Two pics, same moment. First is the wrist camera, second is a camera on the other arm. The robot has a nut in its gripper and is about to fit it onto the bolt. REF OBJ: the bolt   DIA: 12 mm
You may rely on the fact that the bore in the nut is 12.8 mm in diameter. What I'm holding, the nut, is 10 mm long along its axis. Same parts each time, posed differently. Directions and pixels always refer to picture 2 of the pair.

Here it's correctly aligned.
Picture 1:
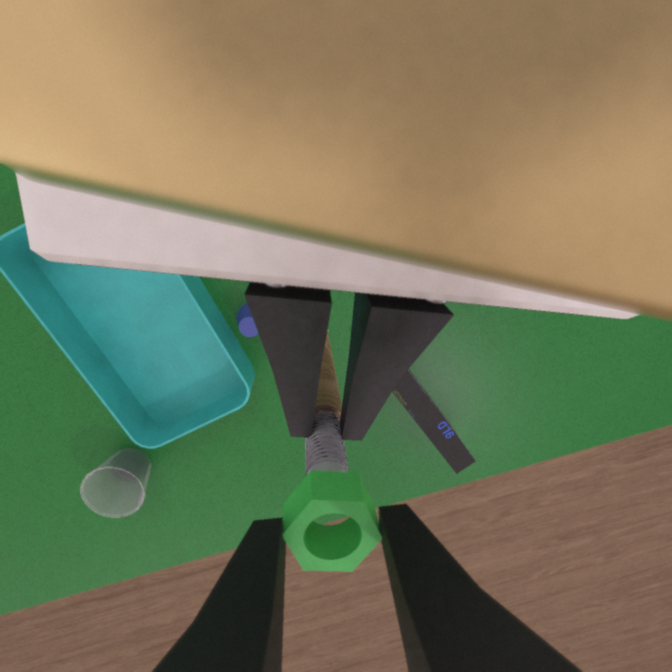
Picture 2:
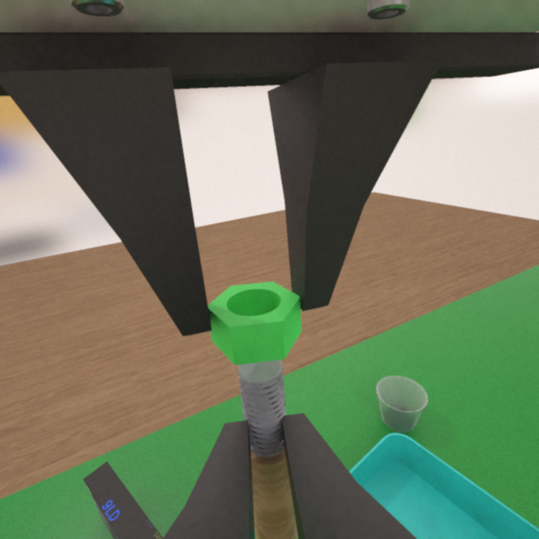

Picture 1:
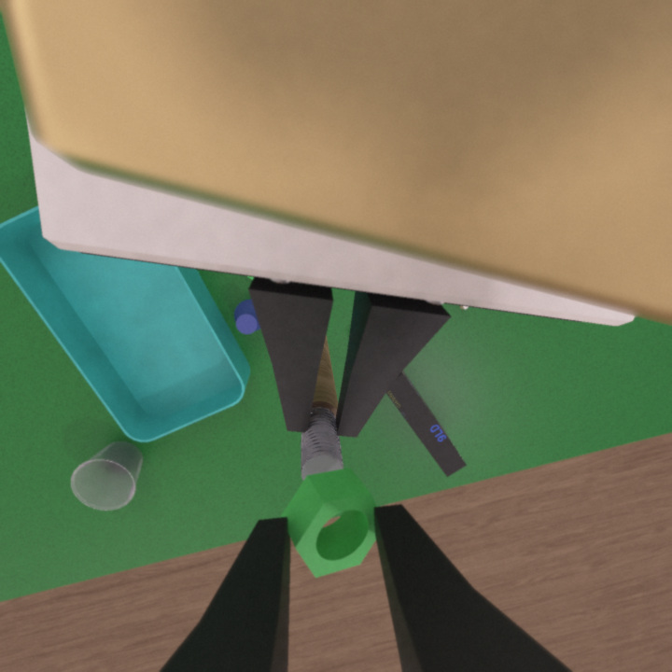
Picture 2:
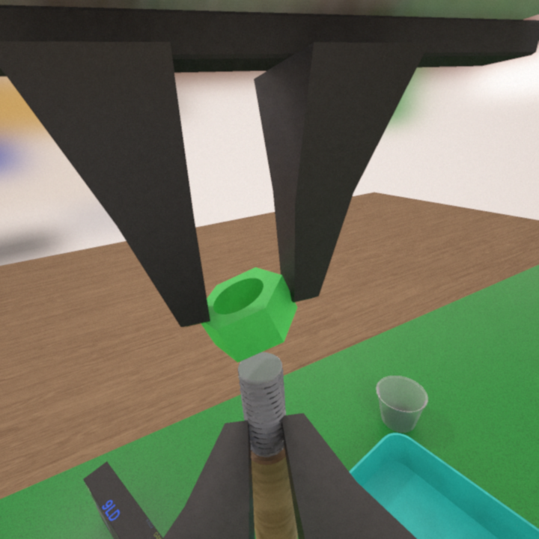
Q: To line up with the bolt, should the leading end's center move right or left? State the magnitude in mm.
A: 0 mm
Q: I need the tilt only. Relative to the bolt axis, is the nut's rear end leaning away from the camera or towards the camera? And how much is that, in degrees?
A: towards, 4°
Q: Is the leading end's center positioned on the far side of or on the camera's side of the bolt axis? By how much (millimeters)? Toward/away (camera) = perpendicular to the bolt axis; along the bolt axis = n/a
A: 0 mm
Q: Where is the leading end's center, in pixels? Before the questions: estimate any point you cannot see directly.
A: [256, 327]
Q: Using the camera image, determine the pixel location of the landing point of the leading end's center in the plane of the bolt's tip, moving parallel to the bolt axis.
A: [260, 365]
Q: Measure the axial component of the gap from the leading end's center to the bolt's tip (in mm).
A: 12 mm

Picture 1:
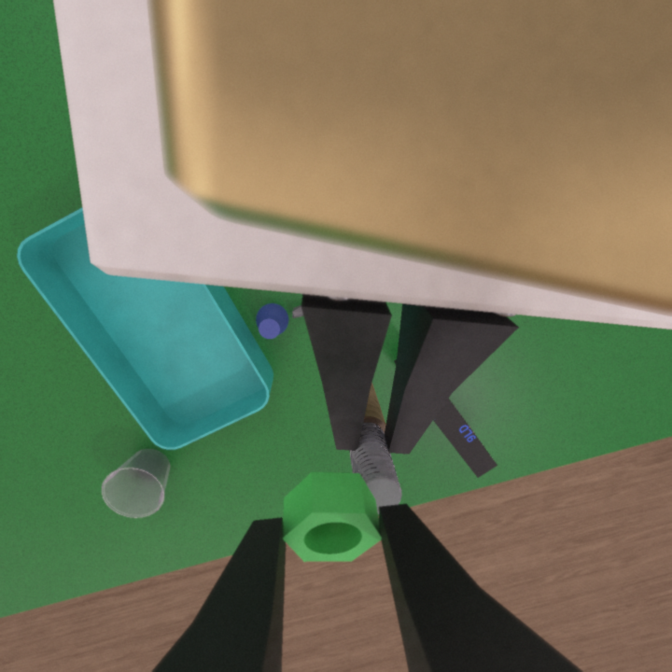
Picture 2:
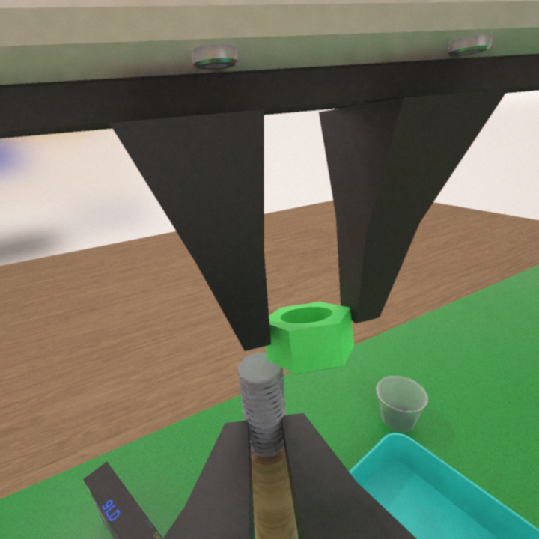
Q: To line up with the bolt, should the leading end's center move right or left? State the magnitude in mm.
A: left, 13 mm
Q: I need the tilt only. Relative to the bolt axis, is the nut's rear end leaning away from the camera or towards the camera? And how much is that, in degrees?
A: away, 15°
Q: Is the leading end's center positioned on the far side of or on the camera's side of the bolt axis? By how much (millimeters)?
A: camera's side, 1 mm
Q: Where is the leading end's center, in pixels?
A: [310, 353]
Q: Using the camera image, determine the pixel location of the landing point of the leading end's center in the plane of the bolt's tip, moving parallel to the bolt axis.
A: [311, 365]
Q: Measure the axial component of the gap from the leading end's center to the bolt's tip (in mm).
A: 4 mm

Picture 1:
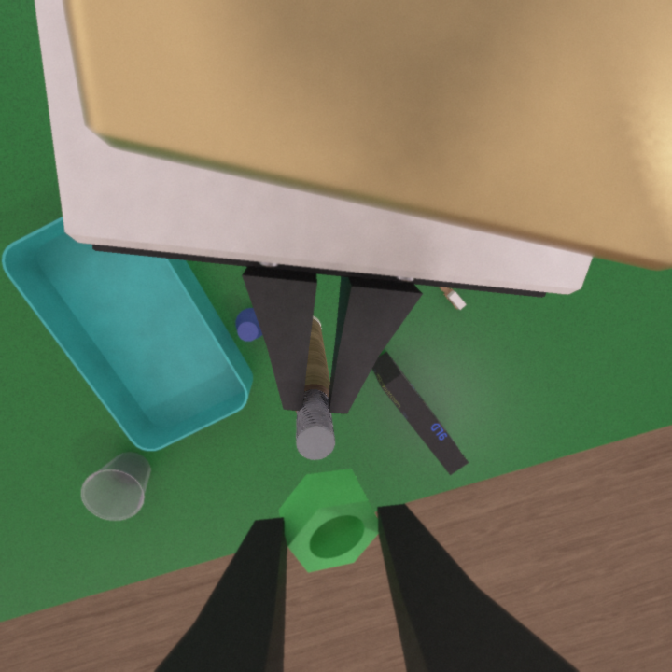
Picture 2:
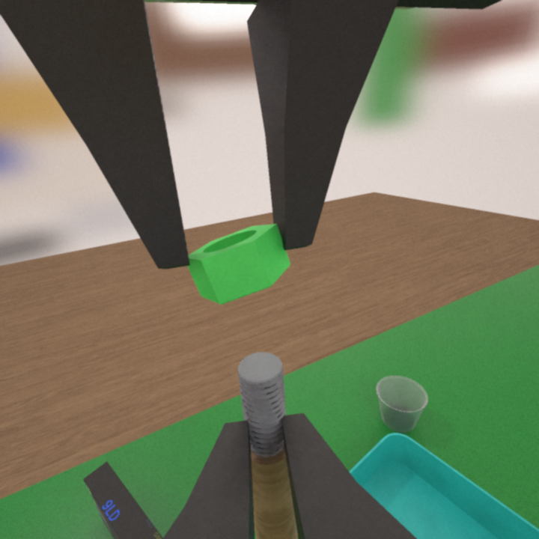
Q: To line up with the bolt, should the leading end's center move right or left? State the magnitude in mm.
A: right, 1 mm
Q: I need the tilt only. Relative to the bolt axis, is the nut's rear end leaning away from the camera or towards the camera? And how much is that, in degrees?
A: away, 8°
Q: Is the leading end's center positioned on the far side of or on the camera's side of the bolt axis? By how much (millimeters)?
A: far side, 1 mm
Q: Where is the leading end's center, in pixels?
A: [246, 281]
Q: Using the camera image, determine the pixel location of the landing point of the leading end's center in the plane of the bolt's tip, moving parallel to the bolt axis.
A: [254, 362]
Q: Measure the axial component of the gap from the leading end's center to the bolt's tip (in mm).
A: 24 mm

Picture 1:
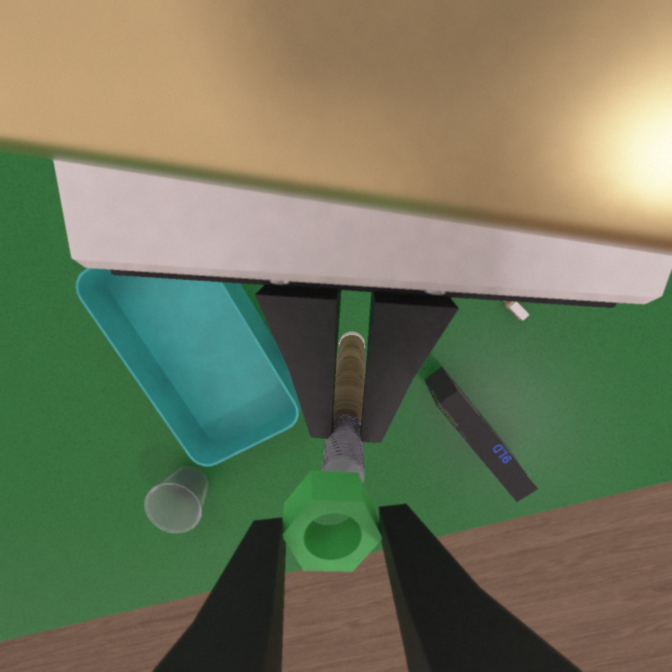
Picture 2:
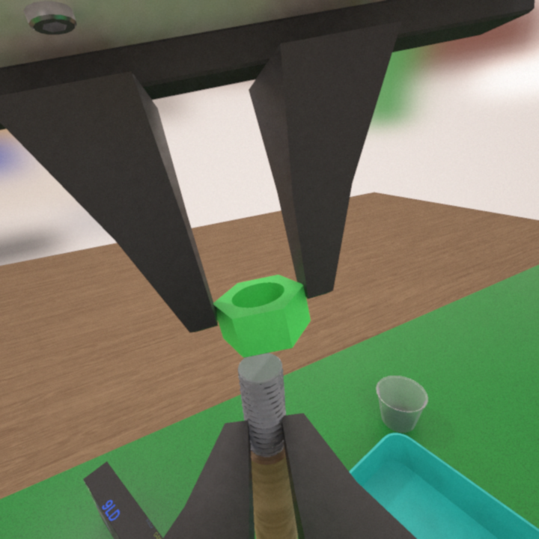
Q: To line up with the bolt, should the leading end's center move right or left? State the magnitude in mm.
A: left, 3 mm
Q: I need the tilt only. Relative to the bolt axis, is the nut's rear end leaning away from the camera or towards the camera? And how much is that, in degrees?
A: away, 3°
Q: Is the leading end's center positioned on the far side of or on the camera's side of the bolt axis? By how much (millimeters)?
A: far side, 1 mm
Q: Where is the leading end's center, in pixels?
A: [266, 330]
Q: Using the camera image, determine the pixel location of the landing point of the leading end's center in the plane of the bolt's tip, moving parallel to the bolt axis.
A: [269, 363]
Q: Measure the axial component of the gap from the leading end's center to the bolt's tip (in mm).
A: 10 mm
